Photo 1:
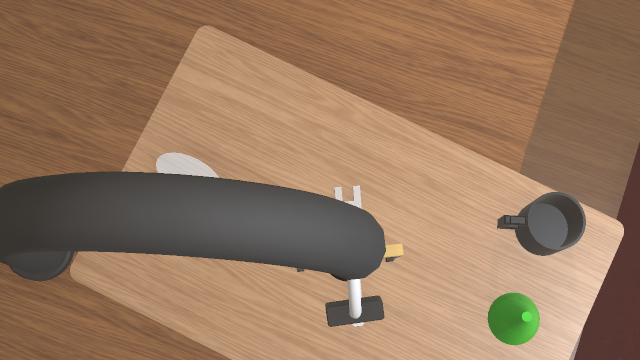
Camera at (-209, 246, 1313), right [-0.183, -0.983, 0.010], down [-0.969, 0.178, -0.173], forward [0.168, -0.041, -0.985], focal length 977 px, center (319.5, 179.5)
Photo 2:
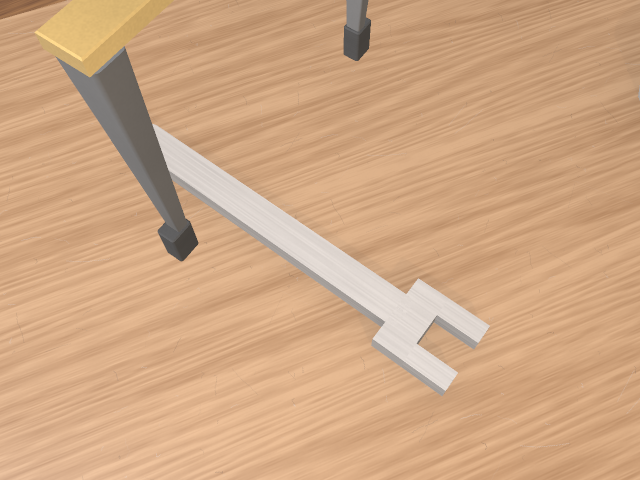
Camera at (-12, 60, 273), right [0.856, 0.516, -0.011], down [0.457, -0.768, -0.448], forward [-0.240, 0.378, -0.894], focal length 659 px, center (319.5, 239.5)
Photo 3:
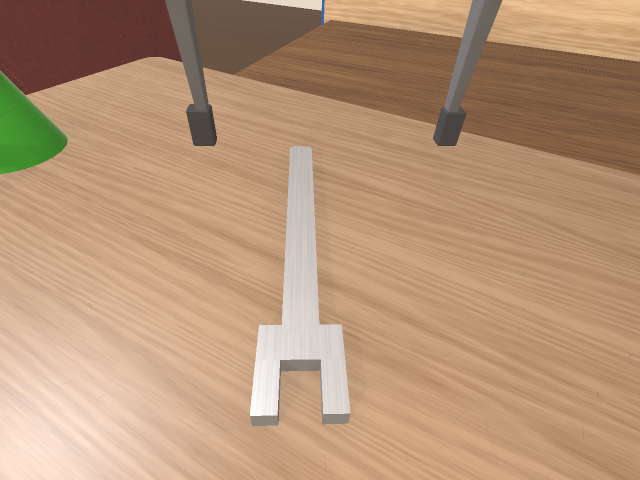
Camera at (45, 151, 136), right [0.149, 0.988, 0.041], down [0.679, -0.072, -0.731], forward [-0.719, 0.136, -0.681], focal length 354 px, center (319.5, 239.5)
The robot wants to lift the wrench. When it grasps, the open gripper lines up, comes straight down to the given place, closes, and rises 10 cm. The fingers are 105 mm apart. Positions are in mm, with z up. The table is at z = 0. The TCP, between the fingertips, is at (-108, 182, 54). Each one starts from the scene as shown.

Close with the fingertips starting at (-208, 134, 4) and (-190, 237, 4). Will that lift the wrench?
No

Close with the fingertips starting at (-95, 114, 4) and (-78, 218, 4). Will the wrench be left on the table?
No.

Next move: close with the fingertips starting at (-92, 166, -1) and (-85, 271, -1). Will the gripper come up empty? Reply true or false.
true

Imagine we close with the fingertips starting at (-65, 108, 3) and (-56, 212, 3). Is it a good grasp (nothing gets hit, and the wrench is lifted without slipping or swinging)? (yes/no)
yes

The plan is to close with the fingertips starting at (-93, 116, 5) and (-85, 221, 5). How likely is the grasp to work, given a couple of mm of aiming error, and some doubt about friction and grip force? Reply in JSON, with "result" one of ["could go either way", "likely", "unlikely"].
{"result": "likely"}

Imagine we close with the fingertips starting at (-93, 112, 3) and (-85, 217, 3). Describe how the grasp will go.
It's held firmly, and lifts cleanly.

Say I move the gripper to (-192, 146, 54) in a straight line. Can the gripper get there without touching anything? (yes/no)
yes

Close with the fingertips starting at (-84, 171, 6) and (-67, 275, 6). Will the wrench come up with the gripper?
No.

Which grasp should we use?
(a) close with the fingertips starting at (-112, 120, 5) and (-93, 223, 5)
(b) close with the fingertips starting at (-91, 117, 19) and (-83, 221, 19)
(a)

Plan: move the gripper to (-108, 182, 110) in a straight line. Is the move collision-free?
Yes

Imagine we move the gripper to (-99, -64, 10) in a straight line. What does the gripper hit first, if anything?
The mug
